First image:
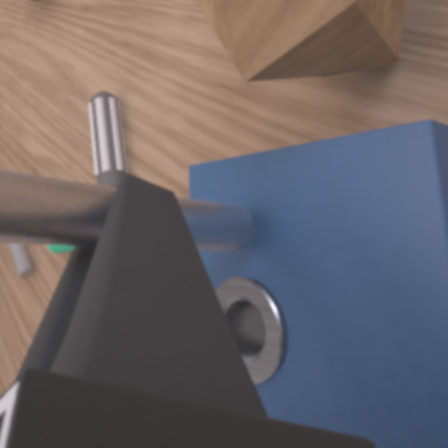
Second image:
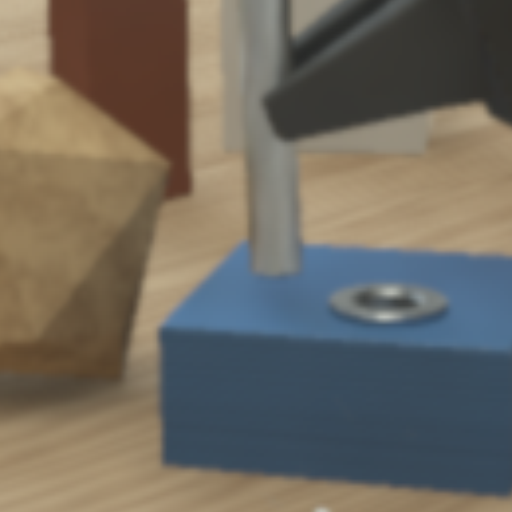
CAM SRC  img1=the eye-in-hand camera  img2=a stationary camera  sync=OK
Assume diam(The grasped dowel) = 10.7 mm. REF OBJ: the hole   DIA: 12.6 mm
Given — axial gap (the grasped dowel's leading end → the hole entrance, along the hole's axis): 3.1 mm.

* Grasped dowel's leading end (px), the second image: (277,273)
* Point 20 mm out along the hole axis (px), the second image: (387,201)
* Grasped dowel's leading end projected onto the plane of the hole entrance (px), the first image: (244,228)
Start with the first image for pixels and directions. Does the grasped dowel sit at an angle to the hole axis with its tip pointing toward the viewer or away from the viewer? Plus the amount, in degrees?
5.8° away
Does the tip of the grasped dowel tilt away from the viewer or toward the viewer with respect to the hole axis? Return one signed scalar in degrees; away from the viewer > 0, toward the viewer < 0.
5.8
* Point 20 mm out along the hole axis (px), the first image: (175,342)
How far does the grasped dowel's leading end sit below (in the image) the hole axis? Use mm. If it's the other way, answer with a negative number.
-22.3
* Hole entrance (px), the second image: (387,299)
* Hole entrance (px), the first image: (240,329)
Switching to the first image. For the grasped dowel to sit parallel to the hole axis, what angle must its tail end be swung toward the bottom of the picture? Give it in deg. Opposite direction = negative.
2.5
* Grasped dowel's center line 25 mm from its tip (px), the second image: (271,150)
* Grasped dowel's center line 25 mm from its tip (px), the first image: (159,221)
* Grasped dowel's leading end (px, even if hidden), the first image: (236,228)
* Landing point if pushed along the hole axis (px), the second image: (277,288)
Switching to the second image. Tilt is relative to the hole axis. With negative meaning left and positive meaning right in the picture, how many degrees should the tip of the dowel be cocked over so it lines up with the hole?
-2.0°
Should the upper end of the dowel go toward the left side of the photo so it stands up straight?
No
